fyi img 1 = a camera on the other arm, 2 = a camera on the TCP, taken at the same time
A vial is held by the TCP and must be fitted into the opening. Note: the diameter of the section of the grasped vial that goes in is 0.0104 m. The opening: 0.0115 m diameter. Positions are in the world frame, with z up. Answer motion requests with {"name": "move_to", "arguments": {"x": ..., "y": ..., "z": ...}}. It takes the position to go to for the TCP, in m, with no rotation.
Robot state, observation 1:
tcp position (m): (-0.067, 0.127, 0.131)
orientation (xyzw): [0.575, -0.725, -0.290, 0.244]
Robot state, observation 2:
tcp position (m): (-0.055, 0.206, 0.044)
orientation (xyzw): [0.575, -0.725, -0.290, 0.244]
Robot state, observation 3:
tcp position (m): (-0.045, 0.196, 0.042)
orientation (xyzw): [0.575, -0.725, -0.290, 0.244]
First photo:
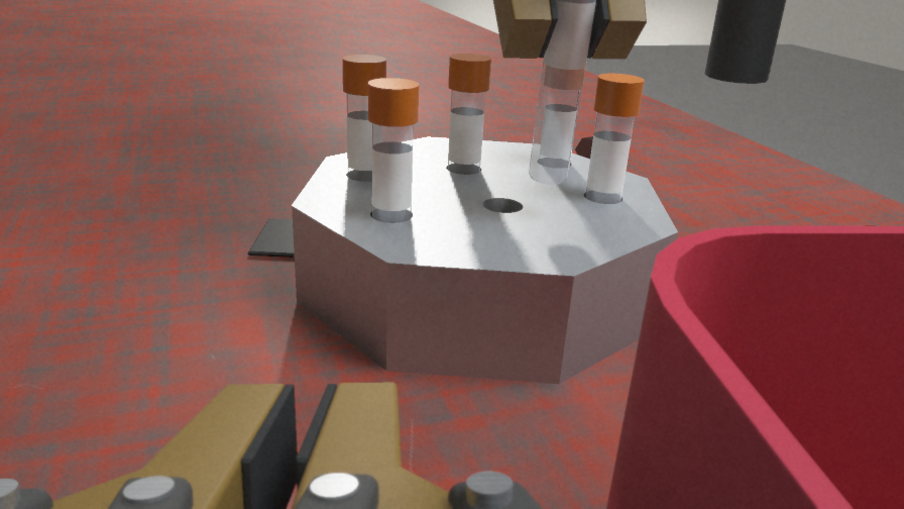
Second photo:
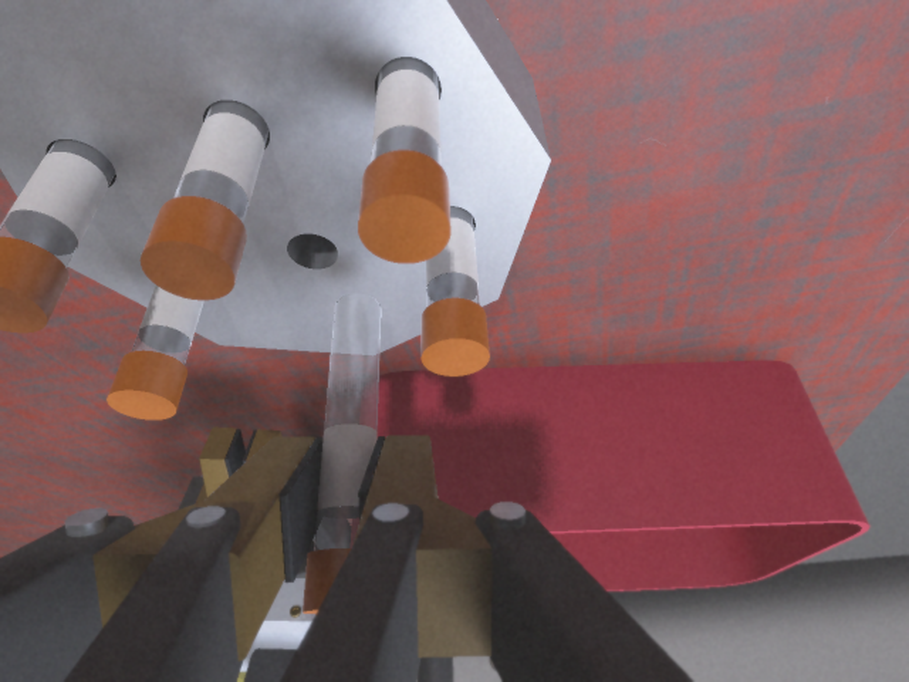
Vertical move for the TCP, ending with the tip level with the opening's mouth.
{"name": "move_to", "arguments": {"x": -0.045, "y": 0.196, "z": 0.031}}
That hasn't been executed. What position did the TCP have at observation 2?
(-0.055, 0.206, 0.044)
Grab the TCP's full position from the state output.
(-0.045, 0.196, 0.042)
